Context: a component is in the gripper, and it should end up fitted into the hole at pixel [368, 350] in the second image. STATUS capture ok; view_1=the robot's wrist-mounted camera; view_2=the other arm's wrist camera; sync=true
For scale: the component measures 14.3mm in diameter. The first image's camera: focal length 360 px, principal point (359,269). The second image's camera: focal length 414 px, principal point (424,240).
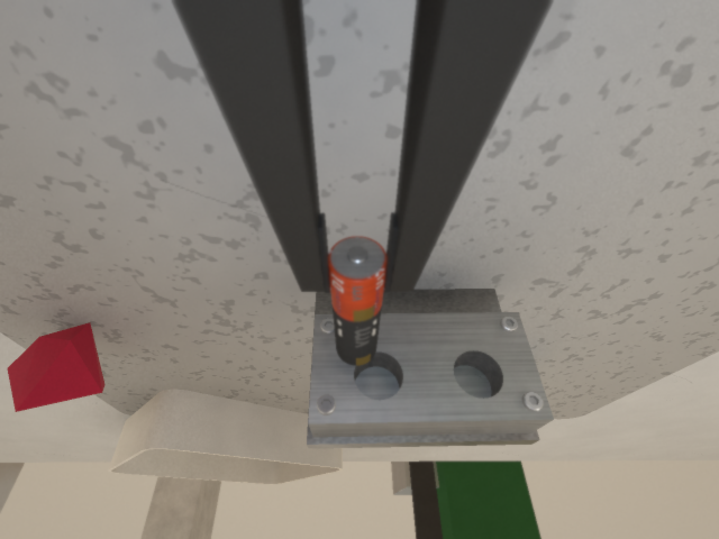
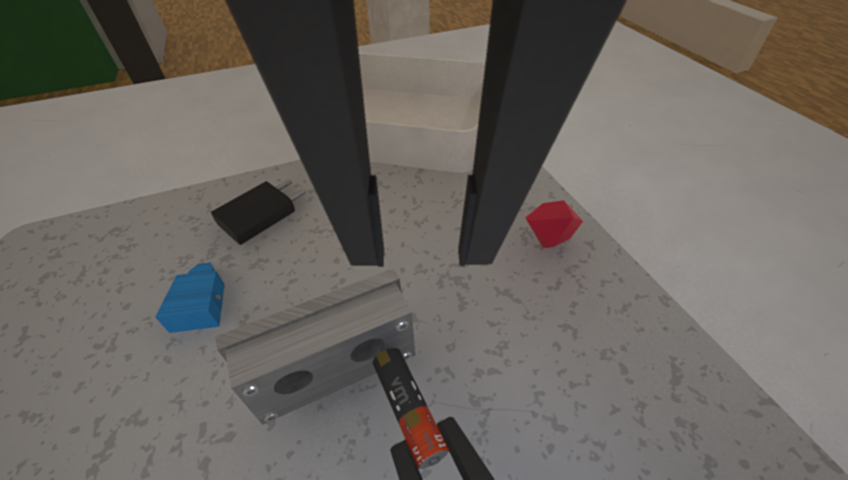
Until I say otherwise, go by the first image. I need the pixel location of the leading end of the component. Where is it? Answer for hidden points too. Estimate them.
(356,346)
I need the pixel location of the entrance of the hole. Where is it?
(378,375)
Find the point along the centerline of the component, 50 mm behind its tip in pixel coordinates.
(357,256)
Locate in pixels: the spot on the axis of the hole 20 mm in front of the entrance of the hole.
(382,349)
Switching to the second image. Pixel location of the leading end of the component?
(386,356)
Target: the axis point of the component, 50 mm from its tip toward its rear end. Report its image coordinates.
(433,459)
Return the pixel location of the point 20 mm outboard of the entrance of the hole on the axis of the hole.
(384,388)
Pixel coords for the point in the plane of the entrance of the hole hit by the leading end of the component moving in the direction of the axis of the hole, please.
(385,354)
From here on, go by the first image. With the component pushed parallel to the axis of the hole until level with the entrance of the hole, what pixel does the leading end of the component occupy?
(356,348)
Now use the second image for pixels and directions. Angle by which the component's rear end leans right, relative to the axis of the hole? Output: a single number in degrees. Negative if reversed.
0
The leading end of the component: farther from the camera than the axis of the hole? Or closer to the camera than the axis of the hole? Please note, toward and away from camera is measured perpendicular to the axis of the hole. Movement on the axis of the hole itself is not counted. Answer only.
farther
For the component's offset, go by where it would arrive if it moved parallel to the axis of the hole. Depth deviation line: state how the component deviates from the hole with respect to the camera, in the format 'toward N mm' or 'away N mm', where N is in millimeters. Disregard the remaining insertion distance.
away 10 mm
